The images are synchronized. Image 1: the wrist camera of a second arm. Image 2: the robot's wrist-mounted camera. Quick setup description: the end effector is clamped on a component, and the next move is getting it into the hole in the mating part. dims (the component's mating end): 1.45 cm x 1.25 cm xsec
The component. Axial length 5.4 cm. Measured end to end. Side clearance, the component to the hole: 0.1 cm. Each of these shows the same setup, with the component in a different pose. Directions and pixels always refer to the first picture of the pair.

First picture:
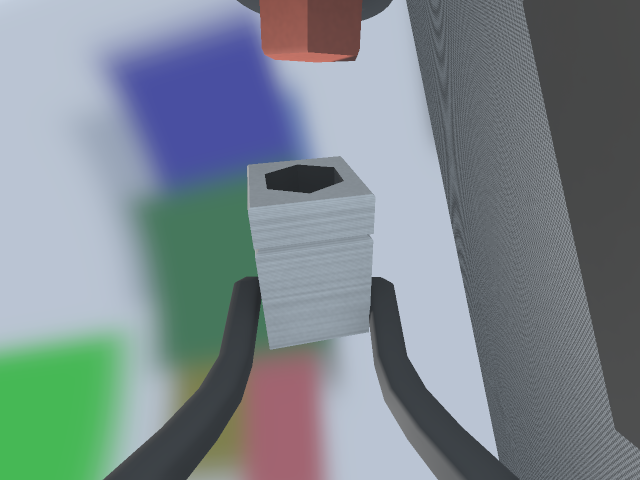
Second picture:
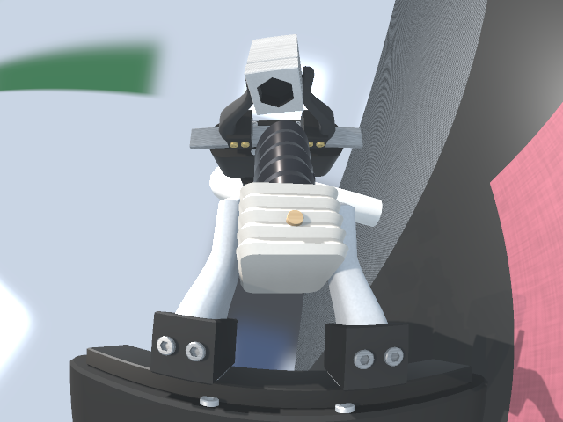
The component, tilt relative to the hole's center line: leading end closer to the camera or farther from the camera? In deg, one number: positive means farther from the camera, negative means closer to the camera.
-7
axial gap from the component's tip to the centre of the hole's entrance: 21.1 mm

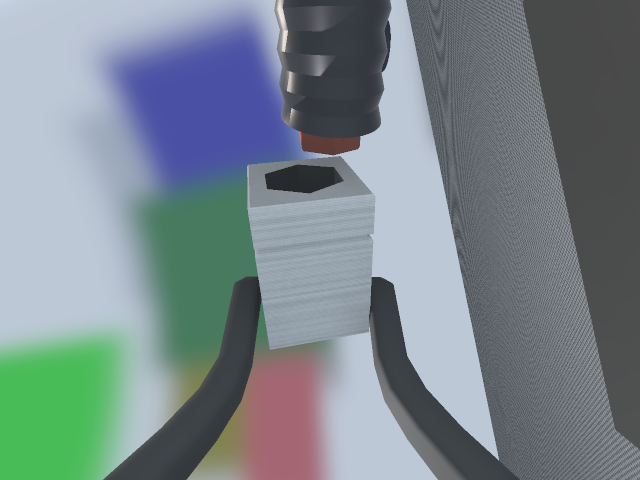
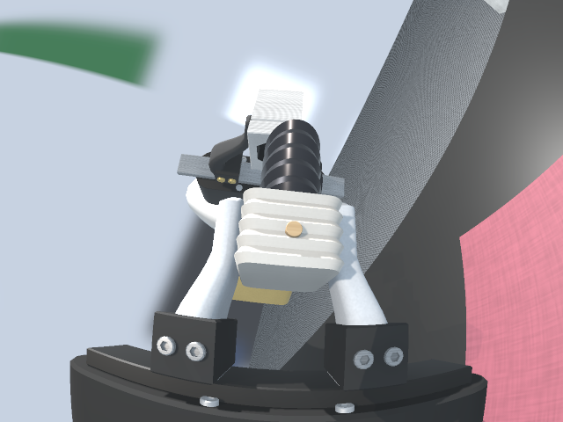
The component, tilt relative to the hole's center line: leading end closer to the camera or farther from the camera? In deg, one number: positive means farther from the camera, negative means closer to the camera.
2
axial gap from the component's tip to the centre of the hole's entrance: 2.8 mm
